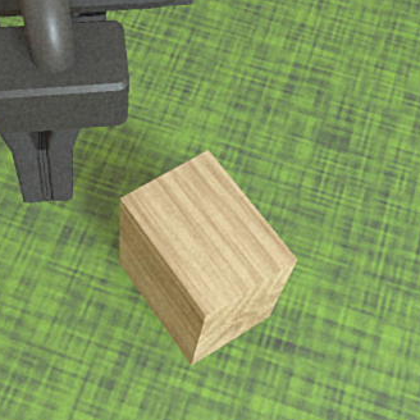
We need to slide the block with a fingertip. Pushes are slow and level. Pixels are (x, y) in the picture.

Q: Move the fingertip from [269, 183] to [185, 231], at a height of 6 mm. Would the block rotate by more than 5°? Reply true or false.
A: true
